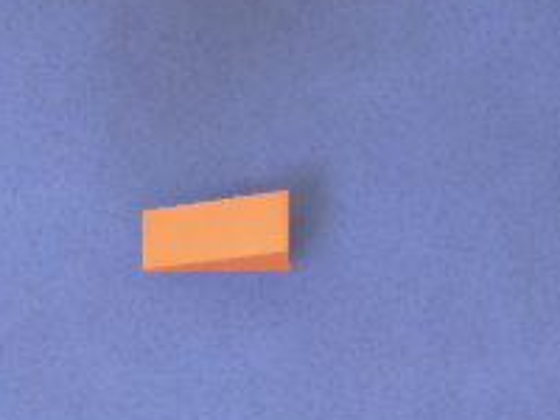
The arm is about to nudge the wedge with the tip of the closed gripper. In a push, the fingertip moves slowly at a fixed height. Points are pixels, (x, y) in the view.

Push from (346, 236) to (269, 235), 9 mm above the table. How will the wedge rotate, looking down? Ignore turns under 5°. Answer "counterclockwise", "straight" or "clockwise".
straight
